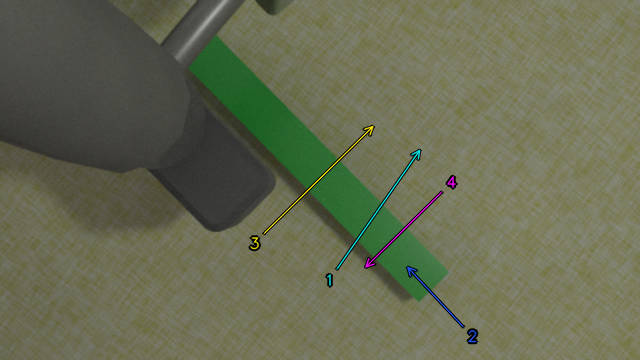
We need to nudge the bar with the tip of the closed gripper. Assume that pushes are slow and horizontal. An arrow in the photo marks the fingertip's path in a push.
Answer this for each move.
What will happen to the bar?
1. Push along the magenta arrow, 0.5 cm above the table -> It slides, and turns clockwise by about 20° (seen from above).
